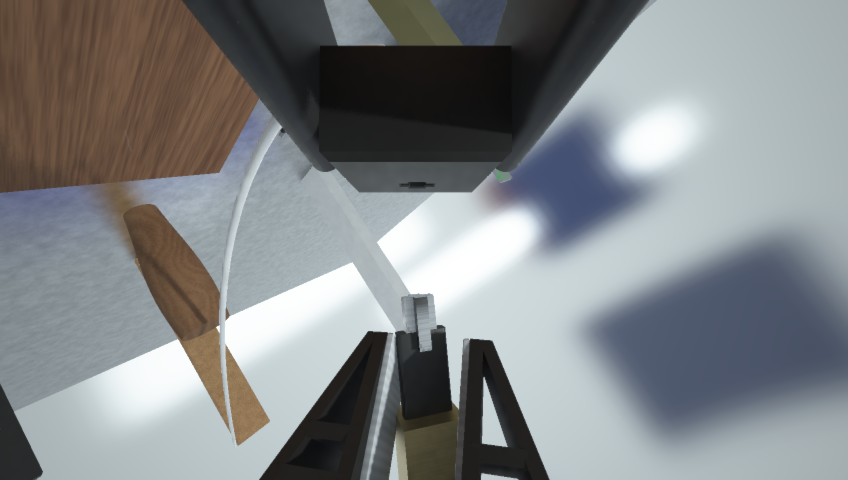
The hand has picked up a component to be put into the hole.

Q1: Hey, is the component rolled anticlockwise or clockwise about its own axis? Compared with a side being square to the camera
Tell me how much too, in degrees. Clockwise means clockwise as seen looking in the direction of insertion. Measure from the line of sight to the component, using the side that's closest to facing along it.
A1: Clockwise, 14°
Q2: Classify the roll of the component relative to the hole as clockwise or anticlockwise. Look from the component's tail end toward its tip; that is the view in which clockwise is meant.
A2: Clockwise
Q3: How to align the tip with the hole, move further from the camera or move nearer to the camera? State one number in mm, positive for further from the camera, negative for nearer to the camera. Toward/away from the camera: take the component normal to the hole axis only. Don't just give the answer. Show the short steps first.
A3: Tip at (417, 295), hole at (417, 185)
Gap along the axis ≈ 20.3 mm
Pushed straight in, it lands at (417, 179)
Its miss has a component of 5.4 px nearer to the camera
Scale that way ≈ 1.03 px/mm
Offset = 5.4 / 1.03 = 5.2 mm
Answer: 5.2
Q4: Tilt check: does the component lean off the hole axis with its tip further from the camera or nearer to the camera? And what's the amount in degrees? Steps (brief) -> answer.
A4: If it were straight, the component would be seen about 97° from end-on
It's seen about 98° from end-on
Its tail end leans 98 - 97 = 1° further from the camera, so its tip points nearer to the camera
Answer: Nearer, 1°
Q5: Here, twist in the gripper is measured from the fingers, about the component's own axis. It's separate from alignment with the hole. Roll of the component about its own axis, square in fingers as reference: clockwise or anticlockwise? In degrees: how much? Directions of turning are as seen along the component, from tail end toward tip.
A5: Clockwise, 27°
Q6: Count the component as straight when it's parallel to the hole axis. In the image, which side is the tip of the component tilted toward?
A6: Left
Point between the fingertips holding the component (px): (432, 349)
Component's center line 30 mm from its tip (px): (432, 467)
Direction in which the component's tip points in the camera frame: [-0.09, -1.00, 0.01]
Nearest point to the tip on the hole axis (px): (417, 291)
